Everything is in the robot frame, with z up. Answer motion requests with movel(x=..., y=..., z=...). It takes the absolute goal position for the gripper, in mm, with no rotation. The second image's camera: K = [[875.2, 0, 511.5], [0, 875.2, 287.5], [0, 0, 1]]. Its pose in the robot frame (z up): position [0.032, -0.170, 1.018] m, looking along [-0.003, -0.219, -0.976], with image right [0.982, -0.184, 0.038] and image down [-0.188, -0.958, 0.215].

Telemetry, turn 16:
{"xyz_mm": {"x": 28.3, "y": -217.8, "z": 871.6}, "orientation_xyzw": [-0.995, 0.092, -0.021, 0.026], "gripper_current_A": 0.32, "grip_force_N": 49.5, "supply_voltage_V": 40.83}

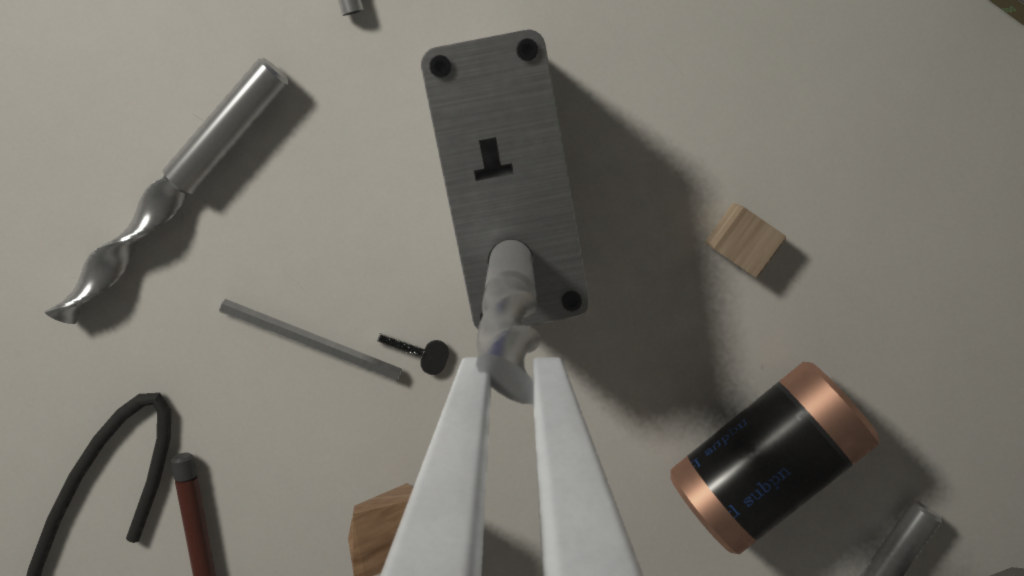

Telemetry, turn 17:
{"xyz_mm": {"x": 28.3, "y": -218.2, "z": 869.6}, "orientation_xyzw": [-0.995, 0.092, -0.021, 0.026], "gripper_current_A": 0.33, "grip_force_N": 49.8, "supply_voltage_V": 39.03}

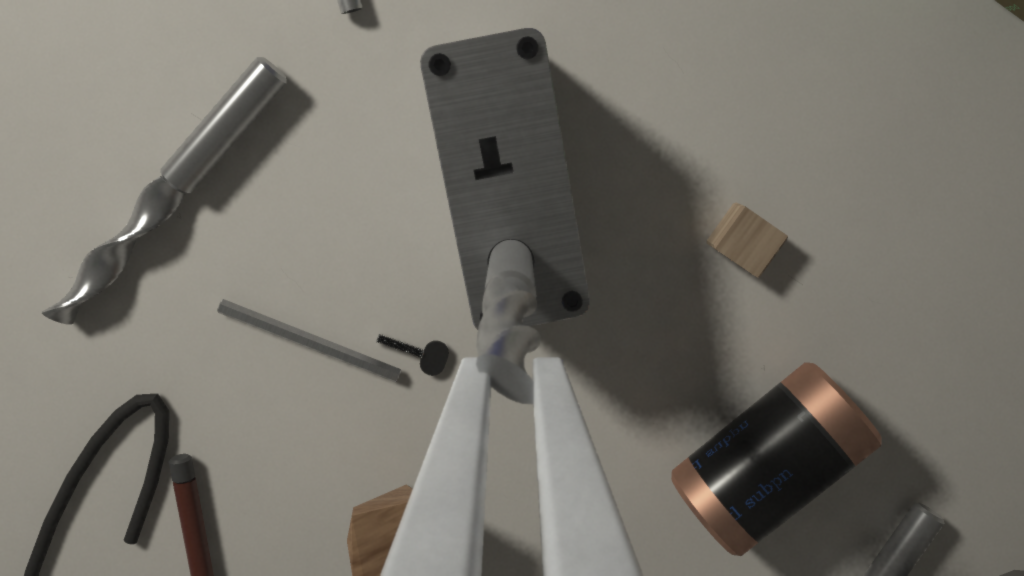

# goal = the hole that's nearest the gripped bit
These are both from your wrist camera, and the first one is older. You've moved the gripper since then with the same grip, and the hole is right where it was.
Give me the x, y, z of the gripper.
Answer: {"x": 28.3, "y": -218.2, "z": 869.6}
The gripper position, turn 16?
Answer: {"x": 28.3, "y": -217.8, "z": 871.6}
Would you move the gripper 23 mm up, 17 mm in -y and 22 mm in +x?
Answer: movel(x=50.3, y=-235.2, z=892.6)
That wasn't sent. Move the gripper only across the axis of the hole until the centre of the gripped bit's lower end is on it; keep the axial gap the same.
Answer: movel(x=28.2, y=-218.8, z=869.6)
